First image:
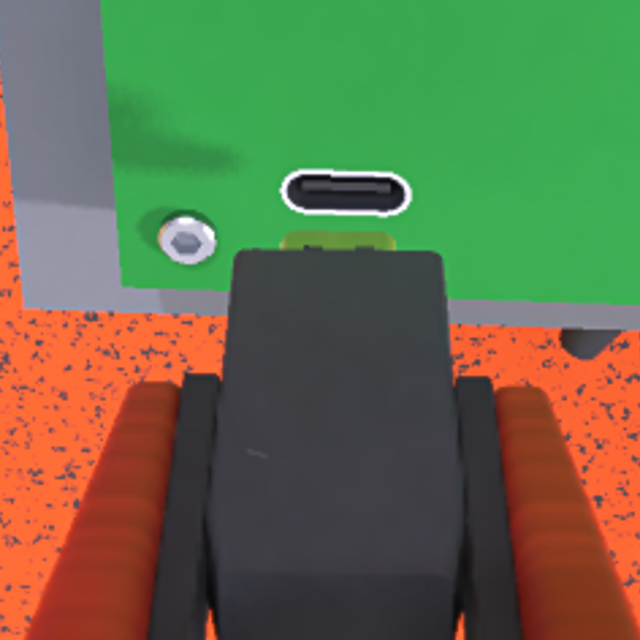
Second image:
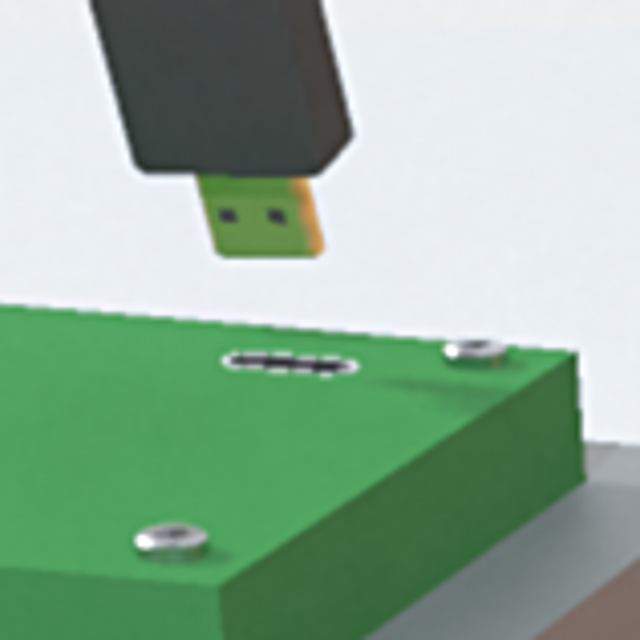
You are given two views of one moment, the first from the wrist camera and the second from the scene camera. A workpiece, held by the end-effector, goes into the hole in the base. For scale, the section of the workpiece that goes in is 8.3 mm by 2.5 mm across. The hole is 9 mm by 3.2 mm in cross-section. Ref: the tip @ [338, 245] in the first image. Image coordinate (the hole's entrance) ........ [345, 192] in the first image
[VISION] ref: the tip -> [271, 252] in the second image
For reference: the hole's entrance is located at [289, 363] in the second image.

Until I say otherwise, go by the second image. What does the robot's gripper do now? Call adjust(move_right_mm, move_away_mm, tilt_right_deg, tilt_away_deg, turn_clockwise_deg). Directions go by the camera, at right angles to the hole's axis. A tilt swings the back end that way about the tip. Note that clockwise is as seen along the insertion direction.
adjust(0.6, 1.2, 9, 10, -1)
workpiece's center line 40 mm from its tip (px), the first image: [335, 559]
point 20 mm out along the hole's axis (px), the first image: [326, 371]
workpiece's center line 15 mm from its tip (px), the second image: [217, 47]
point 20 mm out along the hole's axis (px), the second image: [264, 76]
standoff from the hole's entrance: 0.81 cm
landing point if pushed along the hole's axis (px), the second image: [281, 368]
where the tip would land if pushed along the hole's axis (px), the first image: [346, 177]
